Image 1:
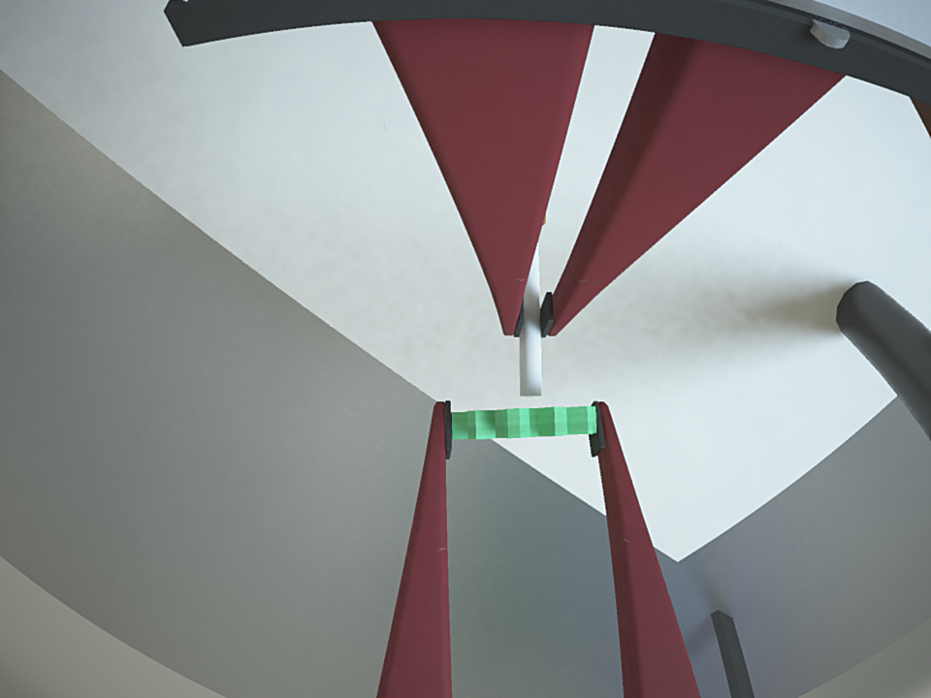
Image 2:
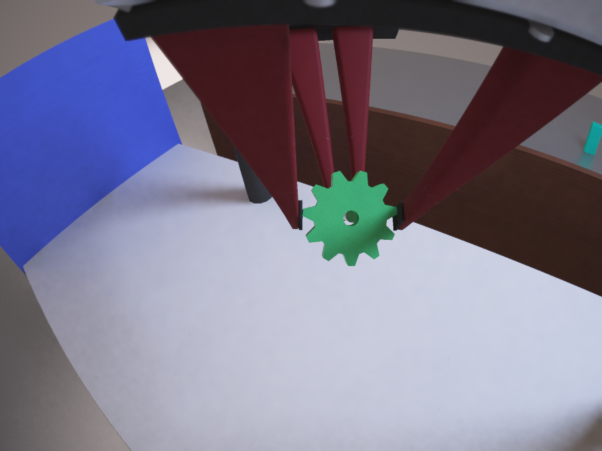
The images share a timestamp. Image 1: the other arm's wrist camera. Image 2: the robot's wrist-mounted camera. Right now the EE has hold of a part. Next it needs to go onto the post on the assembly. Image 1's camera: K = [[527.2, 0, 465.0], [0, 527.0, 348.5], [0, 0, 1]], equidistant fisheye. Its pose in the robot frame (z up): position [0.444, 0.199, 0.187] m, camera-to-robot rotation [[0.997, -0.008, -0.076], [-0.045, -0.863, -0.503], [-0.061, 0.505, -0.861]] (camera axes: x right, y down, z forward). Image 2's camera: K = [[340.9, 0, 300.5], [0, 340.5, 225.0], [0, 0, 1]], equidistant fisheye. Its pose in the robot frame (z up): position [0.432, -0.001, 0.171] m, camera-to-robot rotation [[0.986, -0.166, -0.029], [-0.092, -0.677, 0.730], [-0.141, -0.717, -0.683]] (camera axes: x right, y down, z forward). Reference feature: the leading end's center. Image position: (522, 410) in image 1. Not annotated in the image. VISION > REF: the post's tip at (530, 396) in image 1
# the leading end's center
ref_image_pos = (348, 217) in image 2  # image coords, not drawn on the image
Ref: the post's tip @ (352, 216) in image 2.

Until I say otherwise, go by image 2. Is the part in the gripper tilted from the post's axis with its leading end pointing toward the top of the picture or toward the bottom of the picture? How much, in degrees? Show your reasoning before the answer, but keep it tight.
Leading end at (348, 217)
10 mm back along its center line: (352, 218)
If it were straight, that would be at (351, 218)
The difference has a component of 0.1 px toward the bottom of the picture
At about 2.41 px/mm, that's 0.1 / 2.41 = 0.0 mm
Its rear end leans asin(0.0 / 10) = 0° that way
Answer: 0 degrees

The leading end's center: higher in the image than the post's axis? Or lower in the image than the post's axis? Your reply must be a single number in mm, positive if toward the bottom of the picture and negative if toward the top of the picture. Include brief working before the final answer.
Leading end at (348, 217), post at (352, 216)
Gap along the axis ≈ 4.0 mm
Pushed straight on, it lands at (347, 217)
Its miss has a component of 1.0 px toward the bottom of the picture
Scale that way ≈ 2.19 px/mm
Offset = 1.0 / 2.19 = 0.5 mm
Answer: 0.5
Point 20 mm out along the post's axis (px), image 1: (530, 466)
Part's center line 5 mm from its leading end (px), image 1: (523, 428)
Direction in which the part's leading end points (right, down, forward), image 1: [-0.03, -0.99, 0.15]
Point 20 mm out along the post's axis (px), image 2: (359, 218)
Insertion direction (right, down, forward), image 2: [0.02, -0.07, 1.00]
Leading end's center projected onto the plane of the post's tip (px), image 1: (522, 396)
